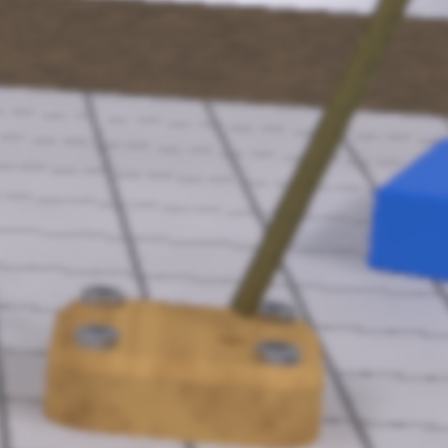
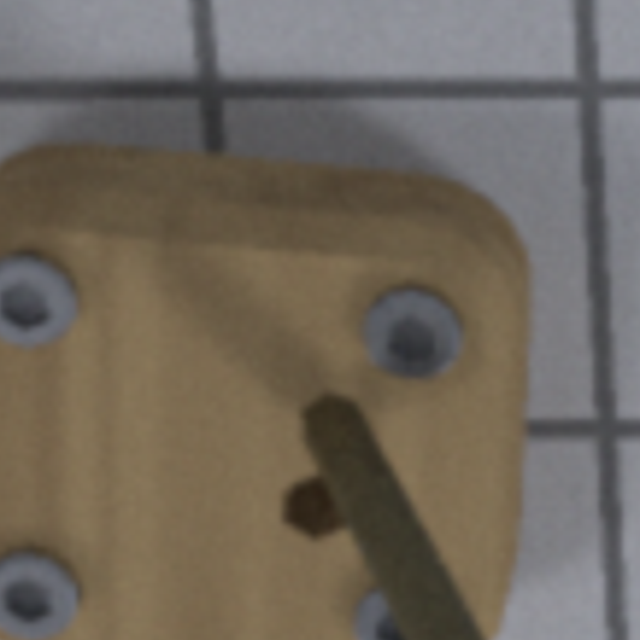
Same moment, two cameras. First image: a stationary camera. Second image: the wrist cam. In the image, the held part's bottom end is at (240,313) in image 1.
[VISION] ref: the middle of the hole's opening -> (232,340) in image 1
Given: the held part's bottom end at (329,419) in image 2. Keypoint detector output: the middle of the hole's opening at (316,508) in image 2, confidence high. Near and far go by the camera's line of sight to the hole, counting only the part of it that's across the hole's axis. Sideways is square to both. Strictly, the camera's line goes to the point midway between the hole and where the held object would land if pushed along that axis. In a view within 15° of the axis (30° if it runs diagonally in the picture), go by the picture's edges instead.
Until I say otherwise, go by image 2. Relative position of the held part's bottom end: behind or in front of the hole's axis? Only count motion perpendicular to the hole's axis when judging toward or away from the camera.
In front
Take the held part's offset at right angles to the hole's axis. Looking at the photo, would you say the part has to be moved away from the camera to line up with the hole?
Yes
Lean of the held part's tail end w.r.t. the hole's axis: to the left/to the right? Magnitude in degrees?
Right, 19.6°
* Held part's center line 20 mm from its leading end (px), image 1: (314,162)
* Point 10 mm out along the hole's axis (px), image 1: (239,256)
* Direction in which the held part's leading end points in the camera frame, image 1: [-0.41, 0.90, 0.15]
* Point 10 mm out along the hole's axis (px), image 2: (288,590)
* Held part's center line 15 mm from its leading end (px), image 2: (394,543)
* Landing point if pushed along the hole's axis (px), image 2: (333,406)
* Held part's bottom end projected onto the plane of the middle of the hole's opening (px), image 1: (239,327)
